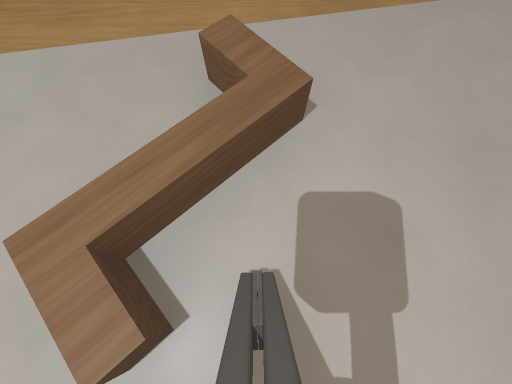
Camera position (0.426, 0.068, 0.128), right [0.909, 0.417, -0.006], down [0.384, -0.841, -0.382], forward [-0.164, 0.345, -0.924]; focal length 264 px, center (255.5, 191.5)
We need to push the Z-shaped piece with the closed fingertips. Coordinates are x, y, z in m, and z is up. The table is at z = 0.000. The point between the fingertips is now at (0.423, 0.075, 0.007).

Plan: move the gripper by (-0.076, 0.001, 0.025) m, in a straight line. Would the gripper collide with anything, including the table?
Yes
